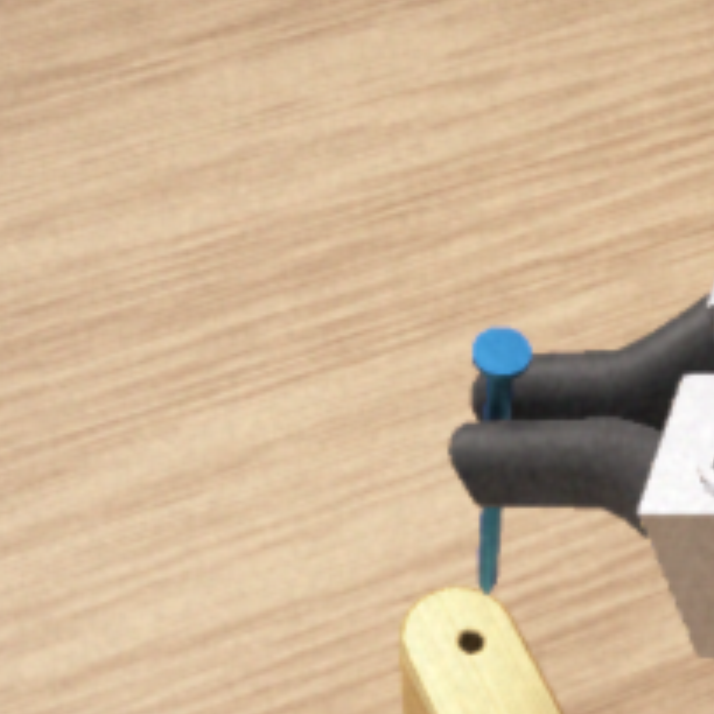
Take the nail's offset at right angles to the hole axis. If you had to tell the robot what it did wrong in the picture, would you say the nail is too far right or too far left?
I'd say it's too far right.

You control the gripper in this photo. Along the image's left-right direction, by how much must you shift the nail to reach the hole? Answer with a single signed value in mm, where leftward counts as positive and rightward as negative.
+2.0 mm
